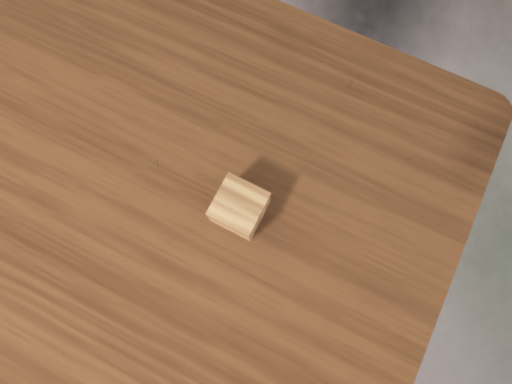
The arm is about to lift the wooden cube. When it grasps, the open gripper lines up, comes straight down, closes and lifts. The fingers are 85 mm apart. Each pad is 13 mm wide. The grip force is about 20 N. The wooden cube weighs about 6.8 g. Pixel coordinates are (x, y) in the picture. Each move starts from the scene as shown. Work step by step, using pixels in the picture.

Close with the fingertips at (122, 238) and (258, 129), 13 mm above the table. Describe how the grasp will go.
Way in: clear.
Between the pads: nothing. They close 4 mm to the side of it.
Answer: The fingers miss it, and close on air.

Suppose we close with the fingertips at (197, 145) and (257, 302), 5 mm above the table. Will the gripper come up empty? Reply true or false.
Way in: clear.
The fingers overlap it by 18 mm from their tips.
They meet a corner or a slope.
That's too steep for friction to hold.
Answer: true
